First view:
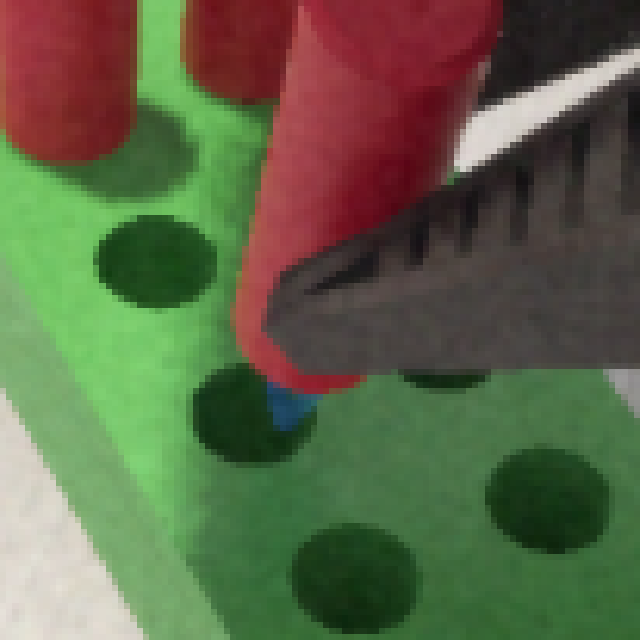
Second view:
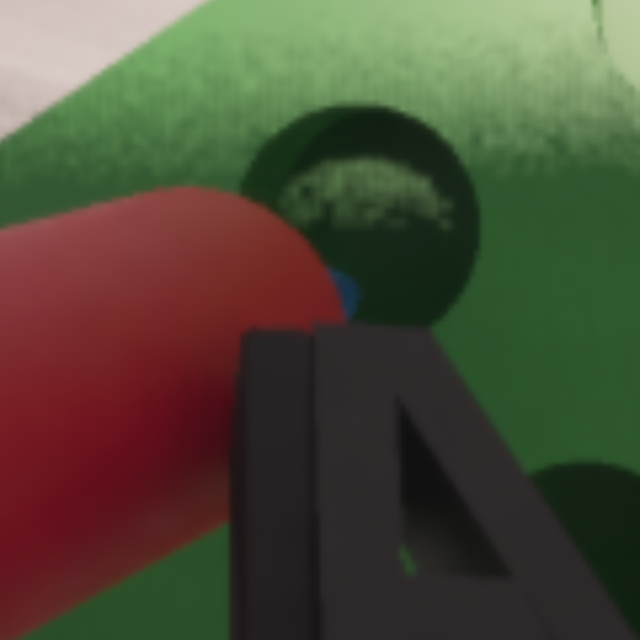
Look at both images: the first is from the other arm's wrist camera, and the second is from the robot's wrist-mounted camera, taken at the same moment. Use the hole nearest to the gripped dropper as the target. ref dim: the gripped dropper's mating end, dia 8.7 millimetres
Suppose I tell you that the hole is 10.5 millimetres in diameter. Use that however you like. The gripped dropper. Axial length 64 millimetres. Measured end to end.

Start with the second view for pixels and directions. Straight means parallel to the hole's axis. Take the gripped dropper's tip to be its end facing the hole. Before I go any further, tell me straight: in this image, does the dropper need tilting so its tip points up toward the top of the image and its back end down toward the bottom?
No

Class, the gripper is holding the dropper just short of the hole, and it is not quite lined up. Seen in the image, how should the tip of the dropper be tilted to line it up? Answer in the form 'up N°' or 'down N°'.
down 4.2°

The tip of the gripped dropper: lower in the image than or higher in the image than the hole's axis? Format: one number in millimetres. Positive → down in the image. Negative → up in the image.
3

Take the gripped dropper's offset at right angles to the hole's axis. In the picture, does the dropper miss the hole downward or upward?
It misses downward in the picture.
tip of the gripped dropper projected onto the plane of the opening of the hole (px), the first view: (284, 423)
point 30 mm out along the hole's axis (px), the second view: (277, 251)
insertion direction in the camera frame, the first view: [-0.09, 0.58, 0.81]
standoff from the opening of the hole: 0 mm
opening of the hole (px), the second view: (355, 228)
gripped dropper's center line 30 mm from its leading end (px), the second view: (85, 395)
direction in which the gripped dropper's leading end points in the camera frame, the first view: [-0.14, 0.40, 0.90]

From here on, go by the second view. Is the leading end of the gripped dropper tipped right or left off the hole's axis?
right

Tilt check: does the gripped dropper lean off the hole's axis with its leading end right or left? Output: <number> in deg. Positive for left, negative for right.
-11.4
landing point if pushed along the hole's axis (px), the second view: (340, 294)
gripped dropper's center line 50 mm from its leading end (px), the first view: (372, 112)
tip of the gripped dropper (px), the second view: (339, 294)
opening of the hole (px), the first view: (252, 413)
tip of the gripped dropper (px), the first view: (285, 421)
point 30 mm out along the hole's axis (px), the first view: (274, 174)

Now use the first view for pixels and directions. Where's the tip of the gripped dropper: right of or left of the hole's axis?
right

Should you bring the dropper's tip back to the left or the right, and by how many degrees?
The right, 3.9°
